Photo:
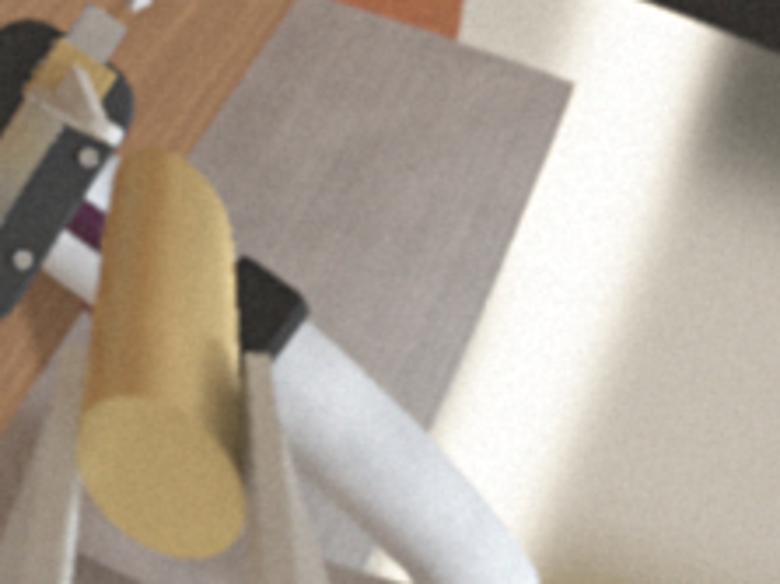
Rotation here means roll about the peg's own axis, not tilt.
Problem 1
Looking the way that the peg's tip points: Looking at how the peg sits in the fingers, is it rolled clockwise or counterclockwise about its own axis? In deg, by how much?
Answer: counterclockwise, 26.3 degrees
